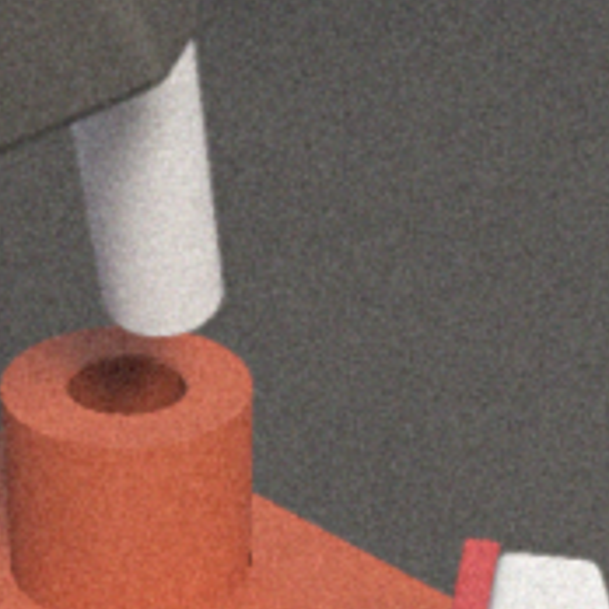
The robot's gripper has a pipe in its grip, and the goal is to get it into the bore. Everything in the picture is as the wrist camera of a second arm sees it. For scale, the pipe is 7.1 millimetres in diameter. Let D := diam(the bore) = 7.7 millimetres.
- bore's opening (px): [127, 384]
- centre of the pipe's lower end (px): [162, 291]
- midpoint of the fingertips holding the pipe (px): [139, 18]
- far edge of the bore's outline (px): [126, 355]
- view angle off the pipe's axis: 43°
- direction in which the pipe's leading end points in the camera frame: [-0.04, 0.60, 0.80]
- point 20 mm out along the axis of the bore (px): [119, 98]
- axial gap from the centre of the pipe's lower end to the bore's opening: 11 mm
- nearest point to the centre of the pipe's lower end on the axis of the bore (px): [122, 228]
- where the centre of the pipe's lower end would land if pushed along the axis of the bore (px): [165, 451]
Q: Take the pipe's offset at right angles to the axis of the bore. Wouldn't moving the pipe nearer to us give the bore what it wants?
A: No
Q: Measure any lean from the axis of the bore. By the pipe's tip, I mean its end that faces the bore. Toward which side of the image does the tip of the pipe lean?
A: Right
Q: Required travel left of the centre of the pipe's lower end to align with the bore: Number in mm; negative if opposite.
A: 2
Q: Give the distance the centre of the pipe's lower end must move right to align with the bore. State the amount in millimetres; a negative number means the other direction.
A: -2
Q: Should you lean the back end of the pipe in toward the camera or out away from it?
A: away
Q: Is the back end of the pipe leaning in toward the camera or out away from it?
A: toward
